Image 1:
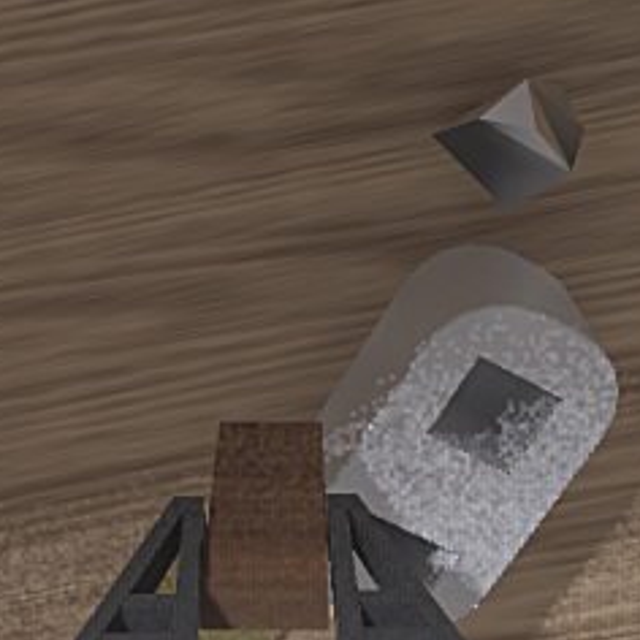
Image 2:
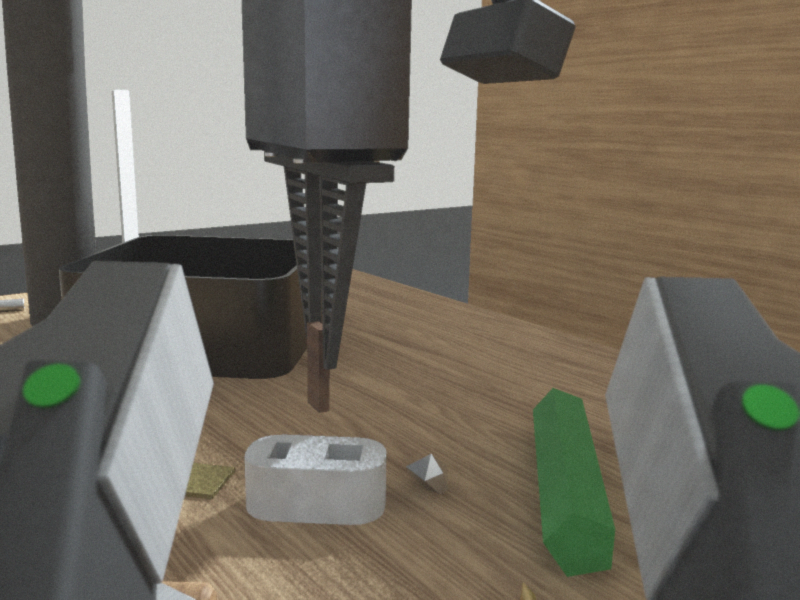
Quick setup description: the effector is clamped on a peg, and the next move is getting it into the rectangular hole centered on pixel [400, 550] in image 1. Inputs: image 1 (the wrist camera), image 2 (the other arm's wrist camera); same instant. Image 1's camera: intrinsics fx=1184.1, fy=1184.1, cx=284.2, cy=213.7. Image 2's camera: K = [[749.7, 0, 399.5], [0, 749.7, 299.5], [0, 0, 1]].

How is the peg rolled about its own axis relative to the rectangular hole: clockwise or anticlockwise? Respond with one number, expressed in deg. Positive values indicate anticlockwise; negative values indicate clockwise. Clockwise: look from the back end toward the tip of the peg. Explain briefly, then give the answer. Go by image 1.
Across its tip, its midline runs from (220, 438) to (321, 437)
Matched to the rectangular hole, that would run from (226, 415) to (315, 460)
So it's rolled about 30° anticlockwise
Answer: 30
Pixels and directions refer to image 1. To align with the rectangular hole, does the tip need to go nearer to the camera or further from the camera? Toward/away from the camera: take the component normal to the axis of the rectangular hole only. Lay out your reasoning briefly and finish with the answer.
Image 1: tip at (270, 437), rectangular hole at (400, 550)
Image 2: tip at (318, 406), rectangular hole at (280, 449)
Let g be the gap along the axis, d the offset away from image 1's camera, and s the offset to the right in image 1
s ≈ -15.8 mm
In image 1 it looks -16.4 mm out along the axis: 0.59 g + 0.81 d + 0.06 s = -16.4
In image 2 it looks 16.7 mm out along the axis: 0.9 g - 0.17 d - 0.39 s = 16.7
Solving: g = 7.1 mm, d = -24.3 mm
Answer: Further
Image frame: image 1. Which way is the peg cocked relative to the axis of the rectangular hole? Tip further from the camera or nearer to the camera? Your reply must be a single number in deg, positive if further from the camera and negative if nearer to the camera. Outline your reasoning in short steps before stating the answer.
If it were straight, the peg would be seen about 30° from end-on
It's seen about 30° from end-on
Its back end leans 30 - 30 = 0°
Answer: 0
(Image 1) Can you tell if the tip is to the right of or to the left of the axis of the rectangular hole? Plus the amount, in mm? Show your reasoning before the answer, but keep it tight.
Tip at (270, 437), rectangular hole at (400, 550)
Gap along the axis ≈ 7.0 mm
Pushed straight in, it lands at (270, 411)
Its miss has a component of 114.1 px to the left
Scale that way ≈ 7.22 px/mm
Offset = 114.1 / 7.22 = 15.8 mm
Answer: Left, 15.8 mm
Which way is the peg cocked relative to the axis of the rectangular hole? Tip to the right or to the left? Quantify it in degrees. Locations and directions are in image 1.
Right, 1°
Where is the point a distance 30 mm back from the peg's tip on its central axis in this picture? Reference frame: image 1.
(265, 580)
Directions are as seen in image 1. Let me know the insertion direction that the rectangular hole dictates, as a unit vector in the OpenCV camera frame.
[-0.02, -0.34, 0.94]
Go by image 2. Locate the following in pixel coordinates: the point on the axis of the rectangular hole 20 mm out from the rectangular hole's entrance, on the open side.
(279, 401)
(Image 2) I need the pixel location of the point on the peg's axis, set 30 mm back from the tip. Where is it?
(318, 337)
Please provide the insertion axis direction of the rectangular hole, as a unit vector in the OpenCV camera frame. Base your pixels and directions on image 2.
[-0.02, 0.97, 0.25]
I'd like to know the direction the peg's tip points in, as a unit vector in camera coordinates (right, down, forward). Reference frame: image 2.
[-0.02, 0.98, 0.22]
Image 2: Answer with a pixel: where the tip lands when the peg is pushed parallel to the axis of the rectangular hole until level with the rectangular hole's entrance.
(318, 422)
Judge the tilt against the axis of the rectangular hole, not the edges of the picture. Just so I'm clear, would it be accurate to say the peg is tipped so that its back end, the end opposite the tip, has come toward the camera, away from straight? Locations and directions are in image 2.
No
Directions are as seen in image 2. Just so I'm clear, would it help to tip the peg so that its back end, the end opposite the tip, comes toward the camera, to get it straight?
Yes
